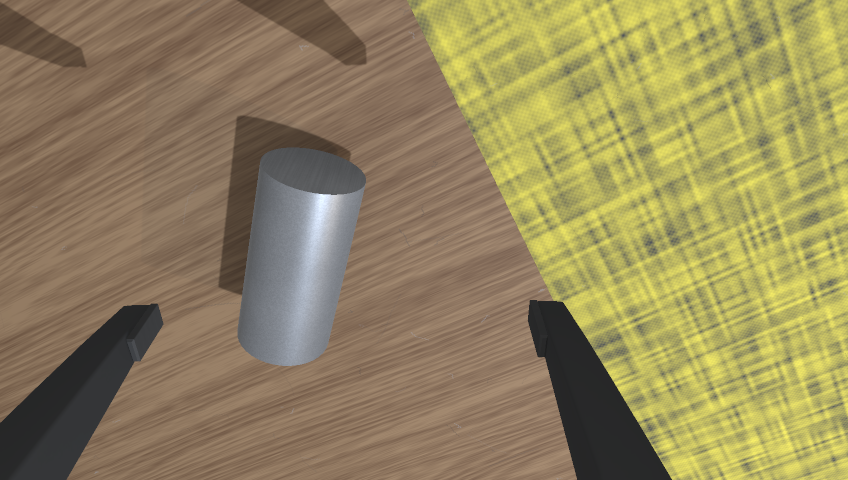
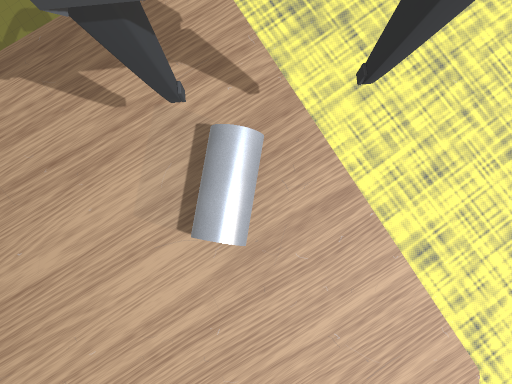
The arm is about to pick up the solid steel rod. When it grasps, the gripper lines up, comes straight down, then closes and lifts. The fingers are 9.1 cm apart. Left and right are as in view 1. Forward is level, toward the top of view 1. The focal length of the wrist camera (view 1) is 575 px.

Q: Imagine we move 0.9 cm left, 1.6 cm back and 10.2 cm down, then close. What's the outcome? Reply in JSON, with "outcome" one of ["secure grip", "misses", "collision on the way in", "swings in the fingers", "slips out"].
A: {"outcome": "swings in the fingers"}

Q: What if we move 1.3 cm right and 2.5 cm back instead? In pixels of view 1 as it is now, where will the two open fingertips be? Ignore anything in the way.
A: (229, 388) and (567, 385)

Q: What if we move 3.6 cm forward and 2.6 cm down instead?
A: (170, 137) and (523, 134)

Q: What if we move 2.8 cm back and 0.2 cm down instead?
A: (187, 390) and (517, 387)

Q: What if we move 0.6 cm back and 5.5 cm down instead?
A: (228, 229) and (499, 226)
